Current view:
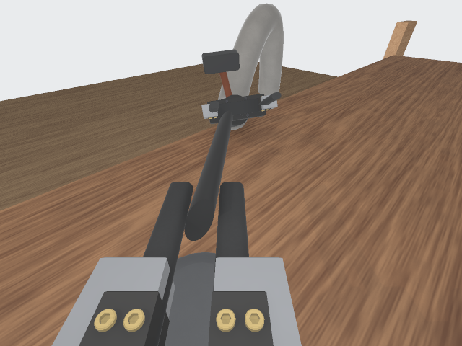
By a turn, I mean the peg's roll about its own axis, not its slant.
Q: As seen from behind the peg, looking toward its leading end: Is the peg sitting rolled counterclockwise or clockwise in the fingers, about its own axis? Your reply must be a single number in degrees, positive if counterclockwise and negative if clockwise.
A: -20
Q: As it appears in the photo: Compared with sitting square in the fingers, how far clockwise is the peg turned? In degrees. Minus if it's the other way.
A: 20
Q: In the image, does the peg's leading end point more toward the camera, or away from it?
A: away
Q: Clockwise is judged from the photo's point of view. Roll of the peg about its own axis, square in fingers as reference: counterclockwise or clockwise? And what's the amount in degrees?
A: 20° clockwise
